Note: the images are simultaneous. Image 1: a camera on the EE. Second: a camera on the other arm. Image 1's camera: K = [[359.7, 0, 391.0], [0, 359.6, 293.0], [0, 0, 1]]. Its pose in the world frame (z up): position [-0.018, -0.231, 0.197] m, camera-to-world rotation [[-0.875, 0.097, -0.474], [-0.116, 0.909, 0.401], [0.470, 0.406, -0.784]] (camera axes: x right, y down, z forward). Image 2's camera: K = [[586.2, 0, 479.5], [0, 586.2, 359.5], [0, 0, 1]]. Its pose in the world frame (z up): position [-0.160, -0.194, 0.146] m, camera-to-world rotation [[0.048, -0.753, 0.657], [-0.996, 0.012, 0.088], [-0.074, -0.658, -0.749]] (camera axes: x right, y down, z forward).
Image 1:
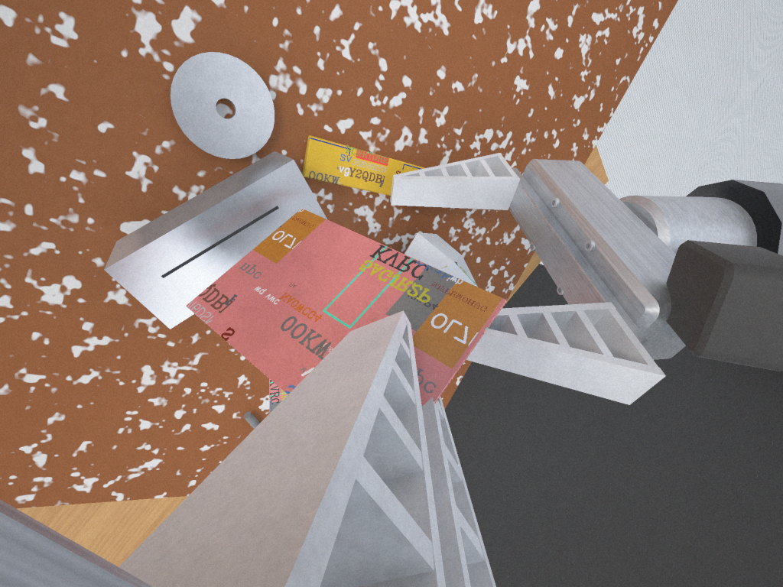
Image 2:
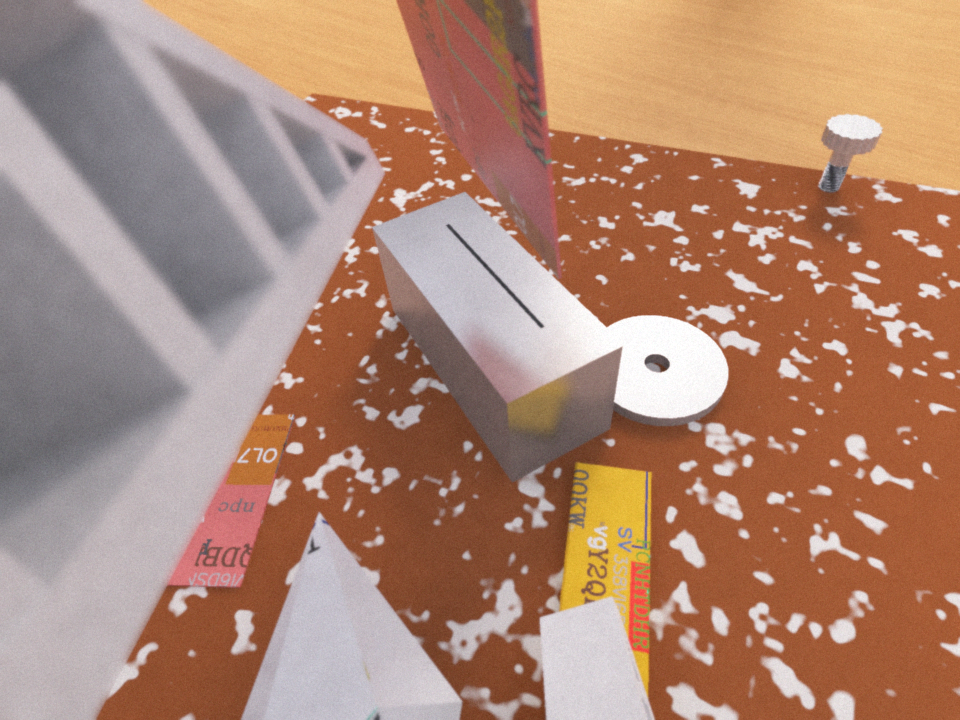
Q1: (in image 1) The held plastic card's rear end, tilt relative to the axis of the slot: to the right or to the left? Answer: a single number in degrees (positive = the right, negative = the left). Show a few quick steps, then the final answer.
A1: Tip at (248, 253)
50 mm back along its center line: (347, 314)
If it were straight, that would be at (280, 317)
The difference has a component of 66.7 px to the right
At about 3.74 px/mm, that's 66.7 / 3.74 = 17.8 mm
Its rear end leans asin(17.8 / 50) = 21° that way, so its tip points to the left
Final answer: 21
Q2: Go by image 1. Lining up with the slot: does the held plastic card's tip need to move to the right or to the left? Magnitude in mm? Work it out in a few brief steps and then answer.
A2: Tip at (248, 253), slot at (222, 240)
Gap along the axis ≈ 28.4 mm
Pushed straight in, it lands at (238, 232)
Its miss has a component of 17.9 px to the right
Scale that way ≈ 2.54 px/mm
Offset = 17.9 / 2.54 = 7.0 mm
Final answer: left, 7.0 mm
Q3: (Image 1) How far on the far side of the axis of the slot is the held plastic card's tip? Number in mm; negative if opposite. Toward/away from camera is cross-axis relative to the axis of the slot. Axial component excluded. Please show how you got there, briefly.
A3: Image 1: tip at (248, 253), slot at (222, 240)
Image 2: tip at (496, 197), slot at (490, 271)
Let g be the gap along the axis, d the offset away from image 1's camera, and s the offset to the right in image 1
s ≈ 7.1 mm
In image 1 it looks 6.5 mm out along the axis: 0.3 g + 0.95 d - 0.07 s = 6.5
In image 2 it looks 17.5 mm out along the axis: 0.77 g - 0.14 d - 0.63 s = 17.5
Solving: g = 28.3 mm, d = -1.6 mm
Final answer: -1.6
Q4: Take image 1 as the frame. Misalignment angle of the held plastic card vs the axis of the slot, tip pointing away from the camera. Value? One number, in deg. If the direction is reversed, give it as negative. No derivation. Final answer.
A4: -12
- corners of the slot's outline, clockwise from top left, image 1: (163, 274), (275, 206), (277, 209), (165, 276)
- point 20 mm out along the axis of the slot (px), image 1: (227, 256)
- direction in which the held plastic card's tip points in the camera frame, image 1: [-0.77, -0.41, 0.49]
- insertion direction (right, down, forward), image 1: [-0.47, -0.41, 0.78]
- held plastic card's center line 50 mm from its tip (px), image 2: (453, 26)
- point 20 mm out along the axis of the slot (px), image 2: (485, 212)
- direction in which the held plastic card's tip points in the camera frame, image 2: [0.17, 0.30, 0.94]
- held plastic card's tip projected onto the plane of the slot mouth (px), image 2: (502, 285)
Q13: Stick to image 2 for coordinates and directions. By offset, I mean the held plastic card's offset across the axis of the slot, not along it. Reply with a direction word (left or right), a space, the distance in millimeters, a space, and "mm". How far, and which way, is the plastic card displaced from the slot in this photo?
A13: right 3.1 mm
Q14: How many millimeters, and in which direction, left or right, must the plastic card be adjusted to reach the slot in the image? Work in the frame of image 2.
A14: 3.1 mm, left
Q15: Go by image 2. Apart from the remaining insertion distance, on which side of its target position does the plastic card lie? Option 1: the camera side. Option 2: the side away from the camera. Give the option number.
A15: 1
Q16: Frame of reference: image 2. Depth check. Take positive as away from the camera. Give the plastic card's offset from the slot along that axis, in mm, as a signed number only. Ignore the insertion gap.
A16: -6.5
